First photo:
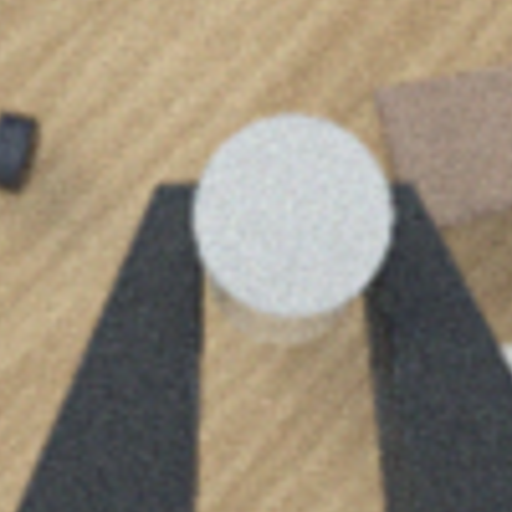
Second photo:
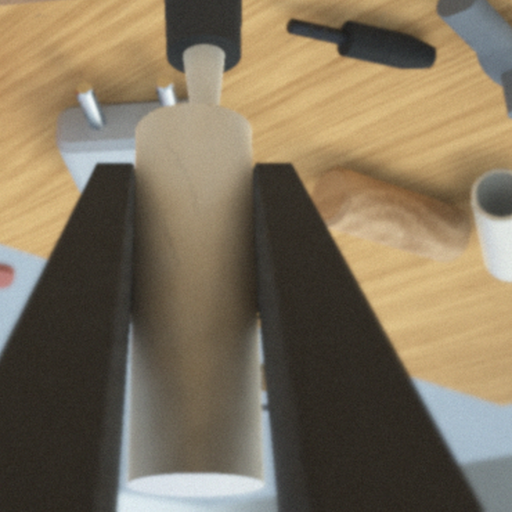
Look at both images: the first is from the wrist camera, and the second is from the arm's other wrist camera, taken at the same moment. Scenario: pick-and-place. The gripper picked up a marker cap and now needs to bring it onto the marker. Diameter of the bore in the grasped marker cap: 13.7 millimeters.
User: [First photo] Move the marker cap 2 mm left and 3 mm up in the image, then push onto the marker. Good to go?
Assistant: Yes. It's already straight, so go ahead.
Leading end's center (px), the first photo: (282, 266)
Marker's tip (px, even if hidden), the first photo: (266, 236)
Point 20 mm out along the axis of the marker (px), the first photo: (267, 219)
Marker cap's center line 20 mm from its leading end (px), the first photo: (286, 247)
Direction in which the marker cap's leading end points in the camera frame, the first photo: [-0.03, 0.34, 0.94]
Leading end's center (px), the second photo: (193, 130)
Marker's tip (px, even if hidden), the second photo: (204, 118)
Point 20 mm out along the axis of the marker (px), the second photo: (206, 243)
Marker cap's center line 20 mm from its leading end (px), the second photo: (194, 261)
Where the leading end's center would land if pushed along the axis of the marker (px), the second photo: (193, 107)
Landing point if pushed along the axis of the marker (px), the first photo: (281, 268)

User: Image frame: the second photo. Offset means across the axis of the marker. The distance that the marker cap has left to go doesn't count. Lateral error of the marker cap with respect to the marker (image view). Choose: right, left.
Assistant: Left

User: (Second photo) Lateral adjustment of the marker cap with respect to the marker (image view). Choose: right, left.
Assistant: Right
